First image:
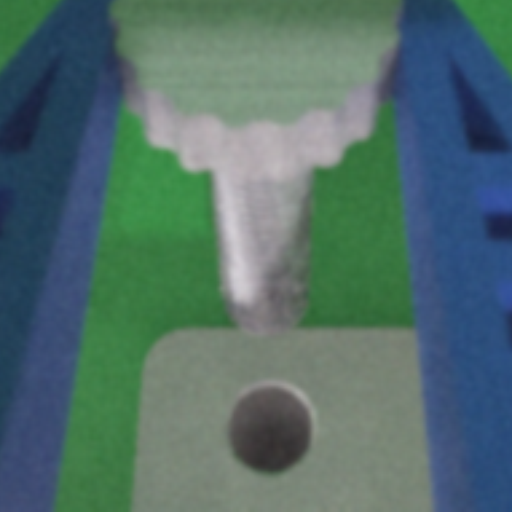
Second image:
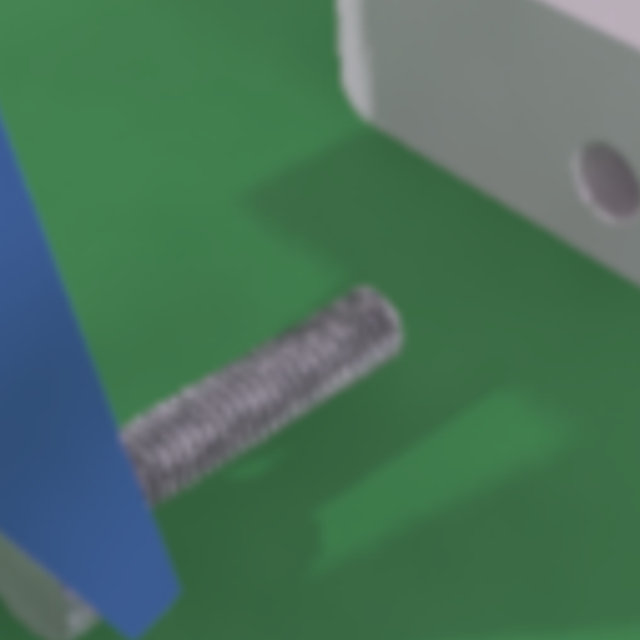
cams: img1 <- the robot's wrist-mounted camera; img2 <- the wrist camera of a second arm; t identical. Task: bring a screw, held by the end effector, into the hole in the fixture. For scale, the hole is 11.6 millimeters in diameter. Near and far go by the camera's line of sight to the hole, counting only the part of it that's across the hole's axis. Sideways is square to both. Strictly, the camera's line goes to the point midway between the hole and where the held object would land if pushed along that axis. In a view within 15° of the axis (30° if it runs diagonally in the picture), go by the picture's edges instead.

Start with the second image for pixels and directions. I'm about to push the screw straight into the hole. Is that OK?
Yes. It's lined up and straight, so slide it straight in.
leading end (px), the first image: (266, 295)
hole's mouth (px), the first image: (270, 426)
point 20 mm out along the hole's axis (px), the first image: (268, 367)
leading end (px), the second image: (377, 320)
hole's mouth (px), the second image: (607, 183)
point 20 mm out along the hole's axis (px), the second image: (501, 247)
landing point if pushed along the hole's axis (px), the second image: (607, 180)
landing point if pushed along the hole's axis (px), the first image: (270, 430)
